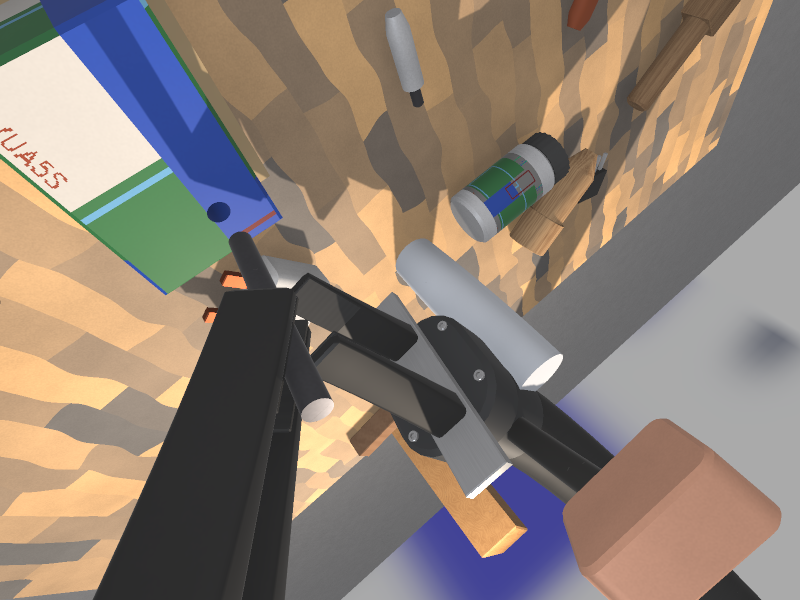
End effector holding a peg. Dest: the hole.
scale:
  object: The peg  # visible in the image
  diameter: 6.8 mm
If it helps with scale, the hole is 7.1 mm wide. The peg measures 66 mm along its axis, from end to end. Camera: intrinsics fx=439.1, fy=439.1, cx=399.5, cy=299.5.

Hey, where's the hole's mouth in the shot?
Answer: (218, 212)
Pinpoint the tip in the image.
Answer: (240, 241)
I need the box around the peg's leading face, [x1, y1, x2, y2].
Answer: [228, 231, 252, 251]
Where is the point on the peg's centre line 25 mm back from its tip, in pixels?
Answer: (262, 290)
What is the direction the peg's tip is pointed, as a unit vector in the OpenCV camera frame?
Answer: [-0.47, -0.59, 0.66]
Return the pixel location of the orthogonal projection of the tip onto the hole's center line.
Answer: (234, 234)
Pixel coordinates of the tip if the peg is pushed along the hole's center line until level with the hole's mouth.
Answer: (225, 219)
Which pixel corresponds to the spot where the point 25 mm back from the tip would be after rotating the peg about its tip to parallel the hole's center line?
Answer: (276, 292)
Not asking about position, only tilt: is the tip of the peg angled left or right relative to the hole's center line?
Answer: right
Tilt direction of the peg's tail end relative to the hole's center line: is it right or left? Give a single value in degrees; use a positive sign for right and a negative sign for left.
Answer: -6
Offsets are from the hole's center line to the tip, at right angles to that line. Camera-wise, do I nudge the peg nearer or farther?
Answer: nearer
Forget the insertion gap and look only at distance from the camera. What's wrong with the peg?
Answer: Too far from the camera.
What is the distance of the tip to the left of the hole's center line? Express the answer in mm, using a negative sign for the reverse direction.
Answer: 0
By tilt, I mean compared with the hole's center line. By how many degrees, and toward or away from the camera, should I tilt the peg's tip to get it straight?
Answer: 7 degrees, toward the camera.
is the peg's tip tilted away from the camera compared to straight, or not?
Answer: yes
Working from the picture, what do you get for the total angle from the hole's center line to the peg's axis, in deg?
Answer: 9 degrees
